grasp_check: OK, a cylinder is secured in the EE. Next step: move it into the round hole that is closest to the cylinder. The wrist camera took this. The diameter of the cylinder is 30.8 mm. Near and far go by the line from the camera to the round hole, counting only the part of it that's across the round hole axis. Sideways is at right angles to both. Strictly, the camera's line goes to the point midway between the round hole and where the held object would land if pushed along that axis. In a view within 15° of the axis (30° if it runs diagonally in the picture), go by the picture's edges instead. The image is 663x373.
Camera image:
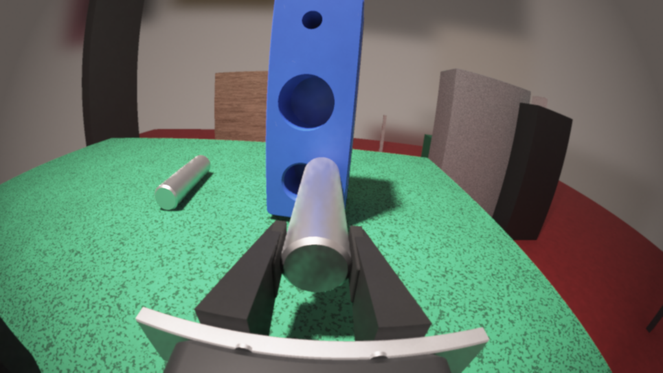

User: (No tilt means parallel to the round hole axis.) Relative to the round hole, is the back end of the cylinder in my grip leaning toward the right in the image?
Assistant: Yes
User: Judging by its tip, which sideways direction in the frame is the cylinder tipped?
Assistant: Left
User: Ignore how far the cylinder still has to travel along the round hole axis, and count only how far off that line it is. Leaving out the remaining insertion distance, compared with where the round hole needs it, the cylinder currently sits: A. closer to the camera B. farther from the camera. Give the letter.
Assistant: A
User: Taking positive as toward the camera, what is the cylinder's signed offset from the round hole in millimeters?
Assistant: +18 mm
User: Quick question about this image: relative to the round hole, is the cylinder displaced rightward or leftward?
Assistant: It's displaced rightward.
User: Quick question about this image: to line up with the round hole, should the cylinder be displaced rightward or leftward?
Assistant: It should be displaced leftward.
